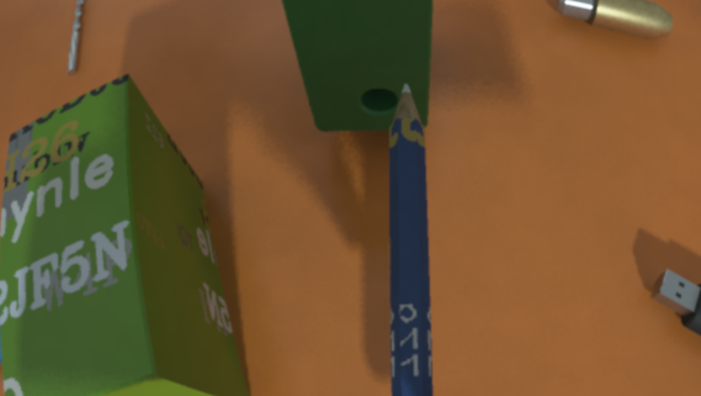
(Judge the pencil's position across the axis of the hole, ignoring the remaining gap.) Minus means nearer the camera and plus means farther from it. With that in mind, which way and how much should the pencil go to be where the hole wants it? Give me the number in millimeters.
+11.9 mm

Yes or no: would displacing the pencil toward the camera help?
No

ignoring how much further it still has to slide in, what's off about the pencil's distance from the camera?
it's too close

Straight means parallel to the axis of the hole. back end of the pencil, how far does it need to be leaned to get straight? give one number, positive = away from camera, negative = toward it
-4.6°

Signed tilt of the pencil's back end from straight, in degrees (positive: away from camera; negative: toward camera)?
+4.6°

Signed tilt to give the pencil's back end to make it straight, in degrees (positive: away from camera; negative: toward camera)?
-4.6°

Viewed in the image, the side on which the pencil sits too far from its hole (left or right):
Right

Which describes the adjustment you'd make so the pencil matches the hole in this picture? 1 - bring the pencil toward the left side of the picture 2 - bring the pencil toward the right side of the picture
1

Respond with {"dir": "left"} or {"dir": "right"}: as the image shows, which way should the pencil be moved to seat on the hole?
{"dir": "left"}
